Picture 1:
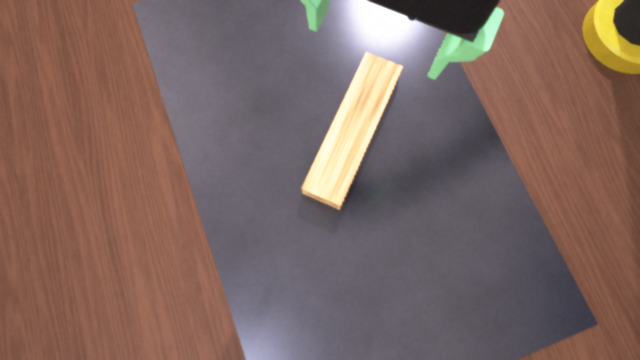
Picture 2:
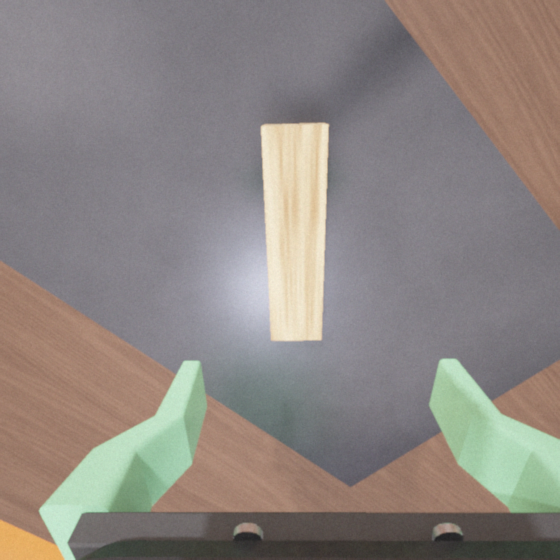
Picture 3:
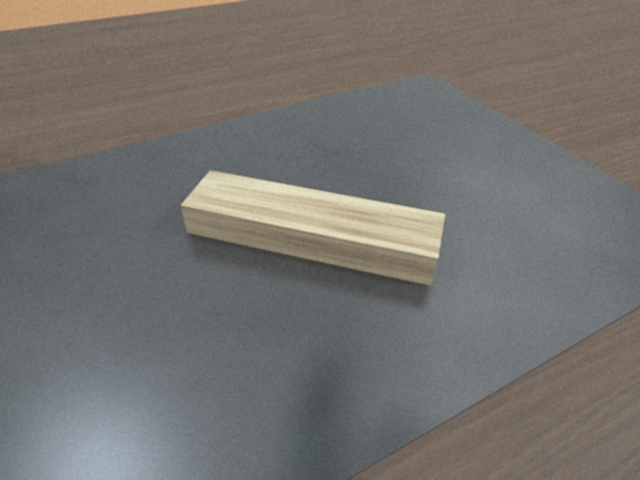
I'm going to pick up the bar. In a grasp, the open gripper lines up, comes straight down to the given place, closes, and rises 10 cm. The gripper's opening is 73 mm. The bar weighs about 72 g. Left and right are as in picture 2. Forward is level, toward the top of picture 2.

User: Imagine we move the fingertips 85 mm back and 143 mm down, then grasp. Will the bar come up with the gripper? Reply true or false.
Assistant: true

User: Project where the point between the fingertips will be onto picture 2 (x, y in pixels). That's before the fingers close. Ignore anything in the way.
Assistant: [297, 337]

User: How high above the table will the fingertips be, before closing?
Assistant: 10 mm
